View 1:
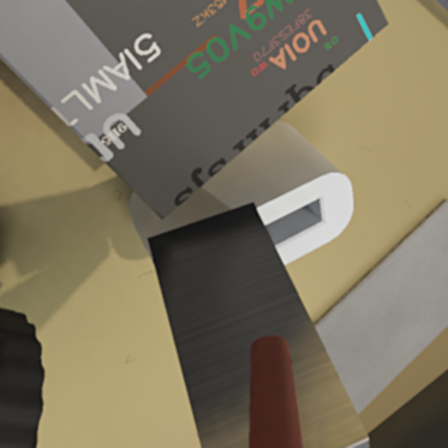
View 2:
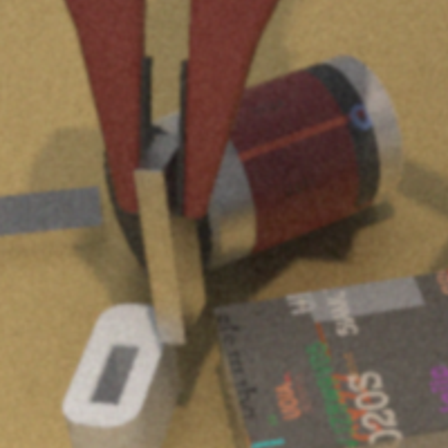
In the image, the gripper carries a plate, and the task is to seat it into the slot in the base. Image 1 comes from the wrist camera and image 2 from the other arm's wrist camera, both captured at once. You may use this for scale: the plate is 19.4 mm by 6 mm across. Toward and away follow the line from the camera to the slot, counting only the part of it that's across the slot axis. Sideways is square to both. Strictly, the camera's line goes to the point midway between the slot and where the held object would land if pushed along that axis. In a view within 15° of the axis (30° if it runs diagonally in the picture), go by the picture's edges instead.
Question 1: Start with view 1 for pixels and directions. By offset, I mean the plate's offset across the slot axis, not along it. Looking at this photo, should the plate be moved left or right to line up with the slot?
It should be moved right.
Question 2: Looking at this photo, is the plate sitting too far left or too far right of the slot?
It's sitting too far left.
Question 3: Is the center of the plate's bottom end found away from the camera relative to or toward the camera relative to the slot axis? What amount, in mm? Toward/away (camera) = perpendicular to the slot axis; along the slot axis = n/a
16.9 mm toward
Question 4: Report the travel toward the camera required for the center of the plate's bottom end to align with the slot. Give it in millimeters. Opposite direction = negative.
-16.9
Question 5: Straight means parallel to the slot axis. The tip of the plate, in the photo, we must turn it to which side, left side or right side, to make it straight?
left
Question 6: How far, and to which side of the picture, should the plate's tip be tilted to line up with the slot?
10° to the left
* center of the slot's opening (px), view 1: (280, 232)
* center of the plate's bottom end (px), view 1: (203, 230)
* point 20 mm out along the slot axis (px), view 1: (340, 306)
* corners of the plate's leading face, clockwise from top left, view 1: (146, 237), (253, 201), (257, 224), (153, 260)
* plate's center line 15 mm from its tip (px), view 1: (229, 301)
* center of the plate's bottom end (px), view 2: (182, 322)
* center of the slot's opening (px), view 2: (115, 372)
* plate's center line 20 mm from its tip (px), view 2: (172, 243)
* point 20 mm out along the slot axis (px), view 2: (102, 303)
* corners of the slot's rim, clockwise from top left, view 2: (112, 342), (139, 345), (117, 403), (89, 401)
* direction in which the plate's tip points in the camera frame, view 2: [0.06, 0.77, 0.64]
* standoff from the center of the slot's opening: 2.9 mm
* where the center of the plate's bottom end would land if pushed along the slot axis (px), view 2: (184, 332)
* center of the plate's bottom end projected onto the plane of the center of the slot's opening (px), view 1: (196, 220)
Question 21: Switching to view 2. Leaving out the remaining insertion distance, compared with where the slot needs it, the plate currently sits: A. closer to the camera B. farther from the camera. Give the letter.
B
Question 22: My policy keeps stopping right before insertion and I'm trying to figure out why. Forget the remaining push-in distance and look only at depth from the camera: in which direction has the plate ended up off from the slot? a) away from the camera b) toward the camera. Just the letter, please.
a
